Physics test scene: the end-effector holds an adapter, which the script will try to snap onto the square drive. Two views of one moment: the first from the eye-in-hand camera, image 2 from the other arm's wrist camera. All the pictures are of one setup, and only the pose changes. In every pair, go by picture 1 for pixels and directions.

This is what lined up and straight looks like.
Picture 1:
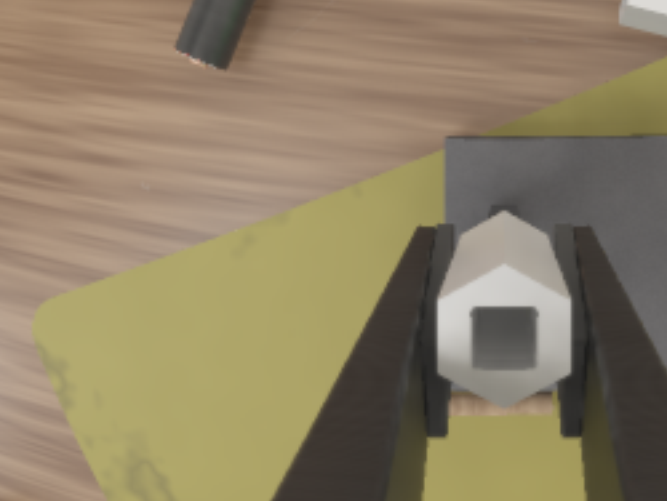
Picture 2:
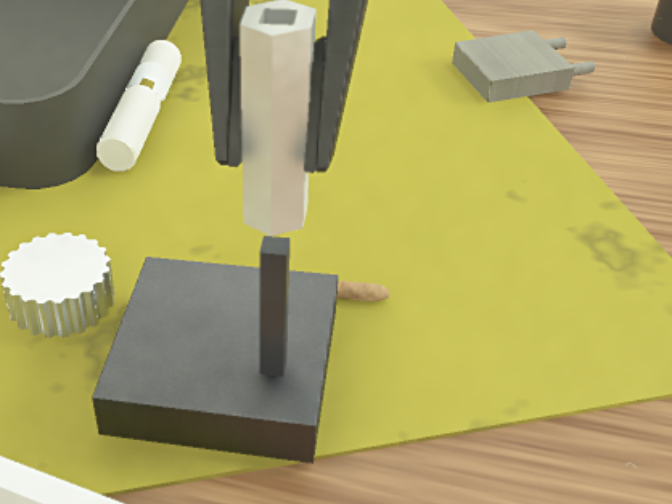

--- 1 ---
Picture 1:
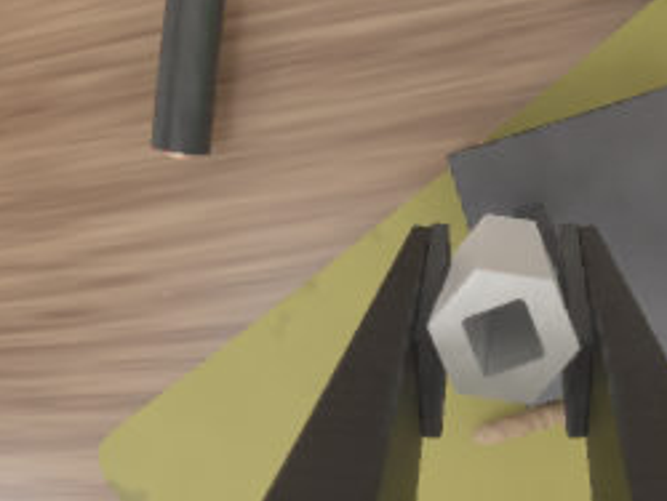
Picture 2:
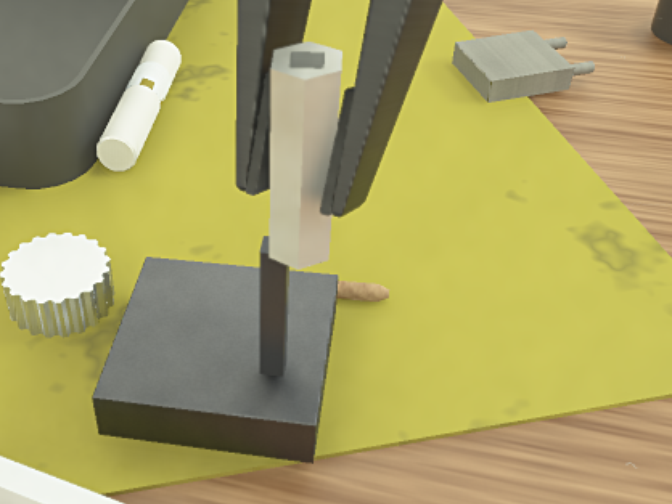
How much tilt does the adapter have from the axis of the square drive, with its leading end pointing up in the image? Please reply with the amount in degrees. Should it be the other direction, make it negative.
0
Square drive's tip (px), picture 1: (540, 252)
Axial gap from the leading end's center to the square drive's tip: 0.2 mm

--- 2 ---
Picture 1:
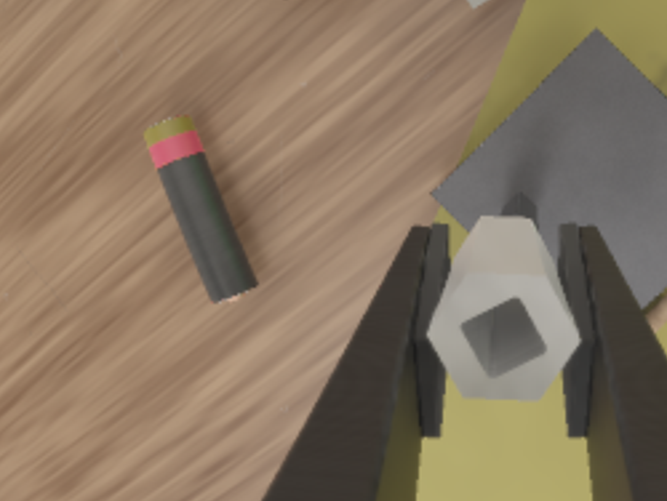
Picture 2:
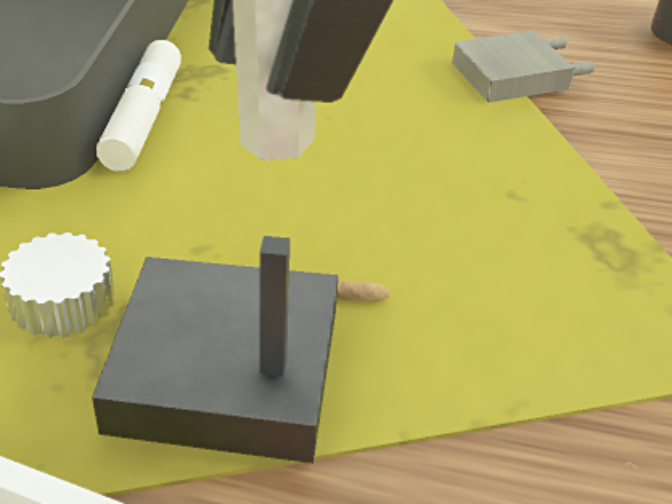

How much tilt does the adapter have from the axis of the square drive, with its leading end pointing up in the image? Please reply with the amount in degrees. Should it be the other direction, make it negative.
-1
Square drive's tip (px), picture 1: (516, 234)
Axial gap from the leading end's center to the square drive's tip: 28.3 mm

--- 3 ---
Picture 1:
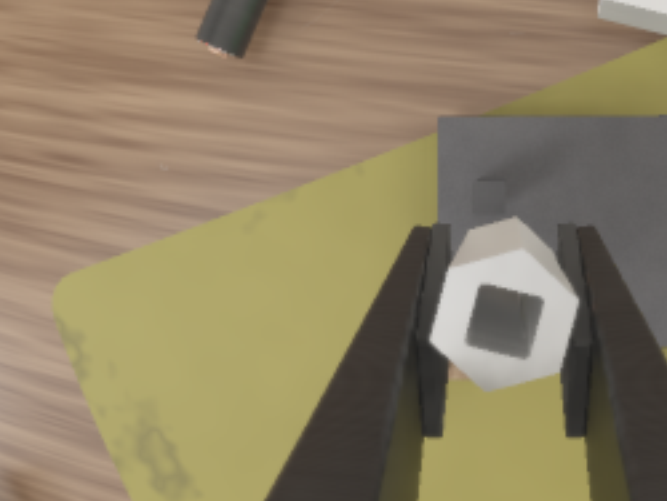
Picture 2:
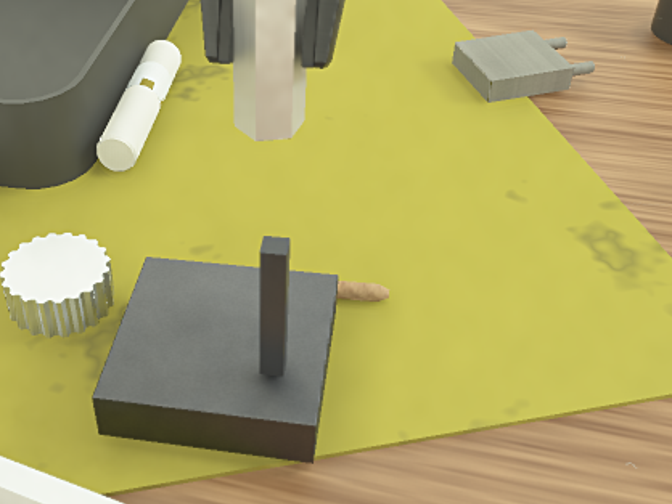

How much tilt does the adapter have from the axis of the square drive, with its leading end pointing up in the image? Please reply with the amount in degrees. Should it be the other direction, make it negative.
0
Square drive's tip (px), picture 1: (489, 198)
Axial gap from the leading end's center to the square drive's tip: 26.1 mm

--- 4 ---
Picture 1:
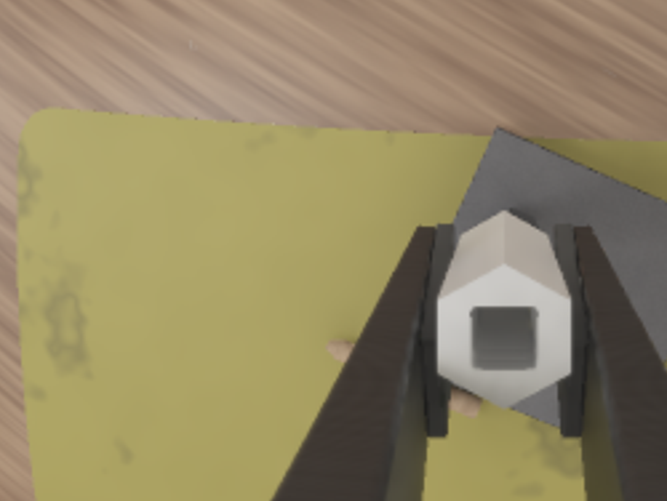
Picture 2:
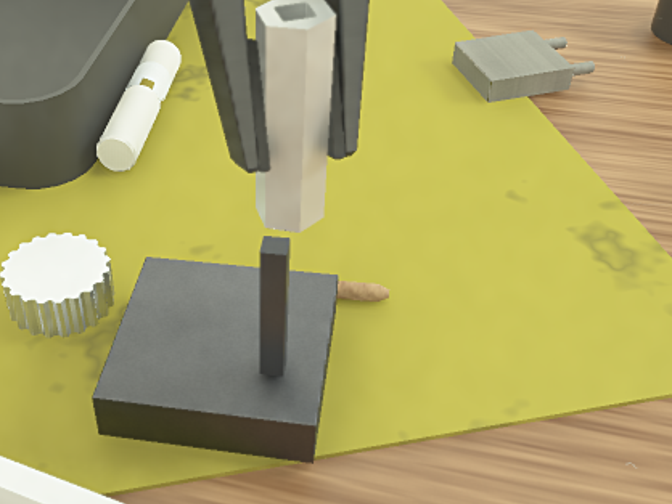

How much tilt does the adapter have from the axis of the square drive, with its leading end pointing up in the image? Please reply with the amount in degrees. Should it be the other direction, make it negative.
0
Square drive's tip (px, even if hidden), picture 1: (520, 256)
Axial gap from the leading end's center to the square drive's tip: 9.5 mm

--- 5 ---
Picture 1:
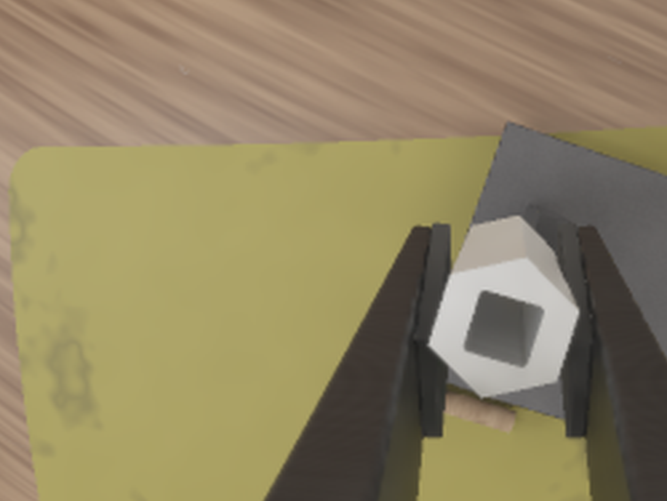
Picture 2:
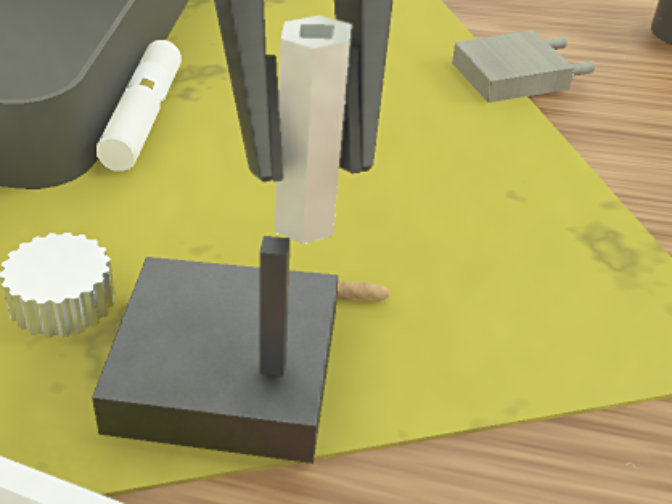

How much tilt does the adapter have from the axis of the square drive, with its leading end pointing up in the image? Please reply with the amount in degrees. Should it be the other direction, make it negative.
2
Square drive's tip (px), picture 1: (552, 237)
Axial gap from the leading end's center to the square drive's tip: 2.1 mm
